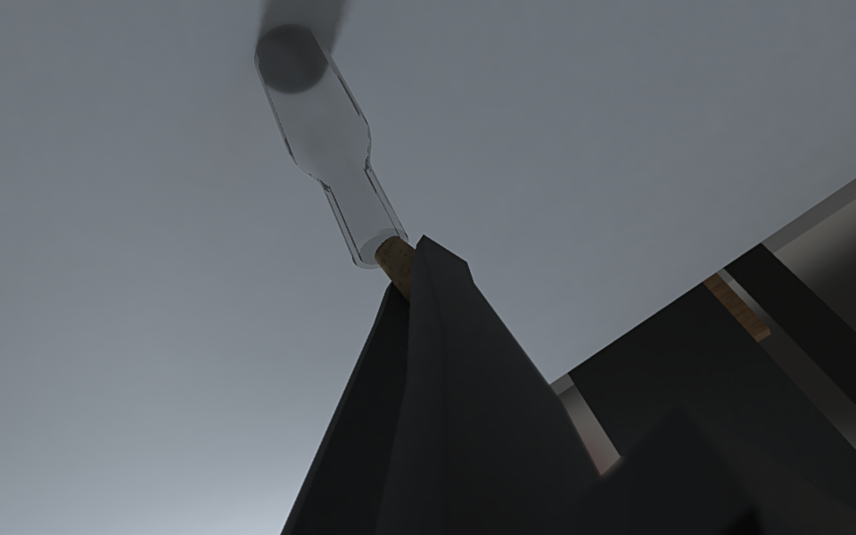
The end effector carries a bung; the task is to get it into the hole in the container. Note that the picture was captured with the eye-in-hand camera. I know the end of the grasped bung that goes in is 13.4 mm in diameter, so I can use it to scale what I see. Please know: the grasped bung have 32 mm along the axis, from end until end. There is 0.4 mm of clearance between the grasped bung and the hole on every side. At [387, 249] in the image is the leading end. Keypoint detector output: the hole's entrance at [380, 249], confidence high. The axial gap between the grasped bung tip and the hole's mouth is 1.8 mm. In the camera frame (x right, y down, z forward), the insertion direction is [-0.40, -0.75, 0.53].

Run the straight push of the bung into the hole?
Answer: No. Tilt the bung's rear end 18 degrees left and 6 degrees toward the camera, pivoting on its leading end. Move the bung 1.9 mm left and 1.2 mm away from the camera. Then slide it straight in.

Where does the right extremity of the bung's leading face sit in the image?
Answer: [399, 238]

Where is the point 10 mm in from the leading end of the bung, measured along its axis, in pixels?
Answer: [408, 269]

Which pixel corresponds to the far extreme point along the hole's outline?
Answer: [386, 261]

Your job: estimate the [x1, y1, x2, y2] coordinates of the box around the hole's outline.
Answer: [359, 233, 402, 264]

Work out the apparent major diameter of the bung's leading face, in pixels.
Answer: 33 px

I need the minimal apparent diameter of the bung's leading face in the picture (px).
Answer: 16 px

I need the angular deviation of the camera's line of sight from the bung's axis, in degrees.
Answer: 62 degrees

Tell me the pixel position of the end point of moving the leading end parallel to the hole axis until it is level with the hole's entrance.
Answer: [385, 244]
